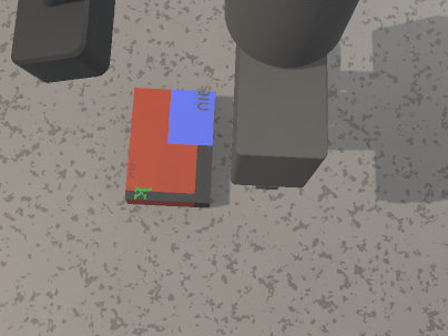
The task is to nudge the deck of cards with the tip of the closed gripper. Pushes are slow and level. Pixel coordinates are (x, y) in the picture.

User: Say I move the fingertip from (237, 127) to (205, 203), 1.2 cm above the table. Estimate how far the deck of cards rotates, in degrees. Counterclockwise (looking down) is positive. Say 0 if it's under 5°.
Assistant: -8
